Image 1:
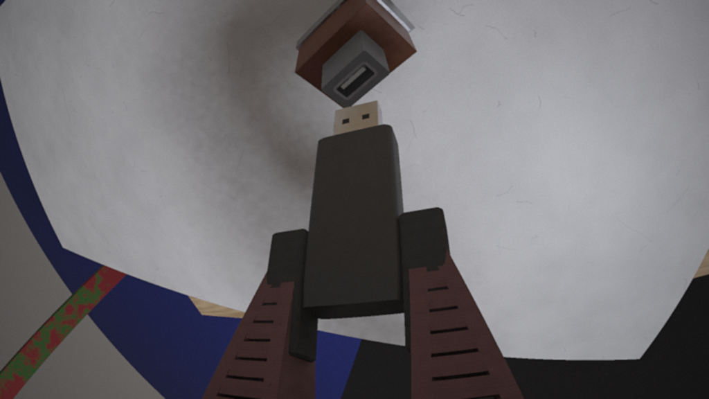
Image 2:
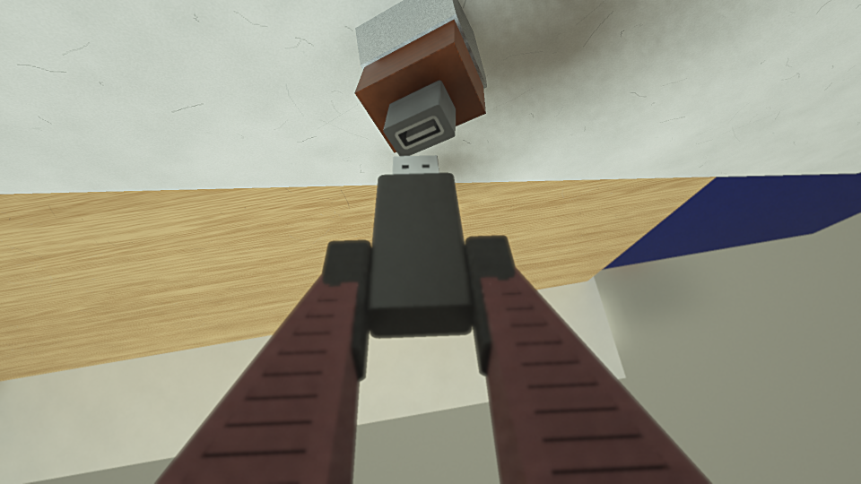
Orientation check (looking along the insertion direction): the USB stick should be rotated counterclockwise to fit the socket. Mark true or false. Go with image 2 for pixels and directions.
True
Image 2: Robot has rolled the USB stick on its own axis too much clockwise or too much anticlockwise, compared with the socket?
clockwise
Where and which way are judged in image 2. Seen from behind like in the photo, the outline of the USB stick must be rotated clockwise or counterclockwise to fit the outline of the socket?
counterclockwise
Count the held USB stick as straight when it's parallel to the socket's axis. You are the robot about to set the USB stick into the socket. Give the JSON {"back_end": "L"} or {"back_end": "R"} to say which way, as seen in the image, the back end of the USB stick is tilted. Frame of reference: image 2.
{"back_end": "R"}
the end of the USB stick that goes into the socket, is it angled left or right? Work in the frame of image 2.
left
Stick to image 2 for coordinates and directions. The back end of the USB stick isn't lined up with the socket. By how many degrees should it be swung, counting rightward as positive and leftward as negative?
-5°
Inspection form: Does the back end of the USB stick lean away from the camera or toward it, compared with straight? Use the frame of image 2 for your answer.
The back end leans 4° toward the camera.
